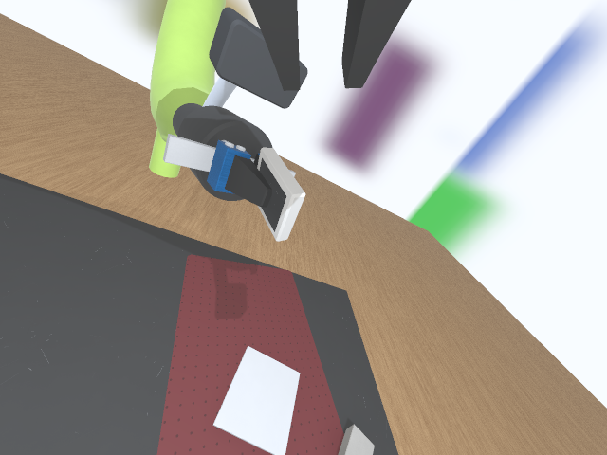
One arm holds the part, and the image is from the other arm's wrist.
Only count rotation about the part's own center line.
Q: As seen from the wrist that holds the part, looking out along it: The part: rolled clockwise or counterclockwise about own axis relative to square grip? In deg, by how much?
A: clockwise, 18°

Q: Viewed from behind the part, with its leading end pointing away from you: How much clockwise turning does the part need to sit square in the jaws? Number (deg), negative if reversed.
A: -18
